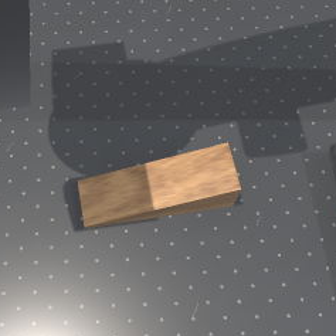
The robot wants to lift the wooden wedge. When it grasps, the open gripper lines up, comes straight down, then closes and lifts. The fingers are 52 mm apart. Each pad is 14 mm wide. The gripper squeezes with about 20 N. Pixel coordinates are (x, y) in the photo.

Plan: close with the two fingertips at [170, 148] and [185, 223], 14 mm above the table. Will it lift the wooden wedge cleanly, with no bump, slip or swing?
Yes.
